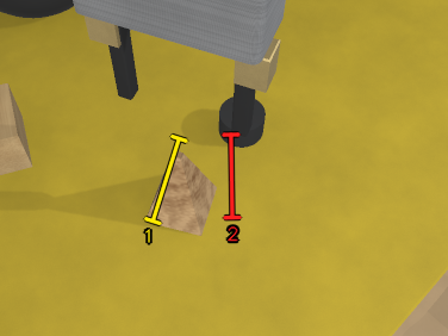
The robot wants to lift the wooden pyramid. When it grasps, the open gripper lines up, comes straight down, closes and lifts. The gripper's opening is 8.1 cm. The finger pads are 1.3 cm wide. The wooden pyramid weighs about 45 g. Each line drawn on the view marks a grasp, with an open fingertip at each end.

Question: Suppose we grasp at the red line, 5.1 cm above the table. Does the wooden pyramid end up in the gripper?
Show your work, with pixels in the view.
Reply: Open fingertips: (232, 217) and (230, 134)
Way in: clear.
Between the pads: nothing. They close 2.4 cm to the side of it.
Answer: No
